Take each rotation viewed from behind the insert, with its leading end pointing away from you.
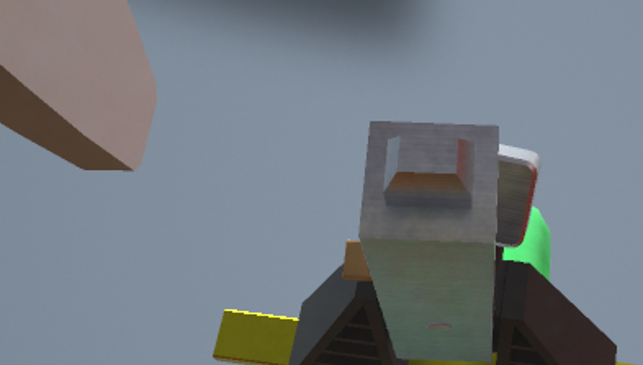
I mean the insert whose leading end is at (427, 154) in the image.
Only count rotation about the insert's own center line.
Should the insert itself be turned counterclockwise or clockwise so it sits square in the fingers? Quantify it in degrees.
Counterclockwise, 6 degrees

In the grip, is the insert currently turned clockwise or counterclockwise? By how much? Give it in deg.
Clockwise, 6 degrees
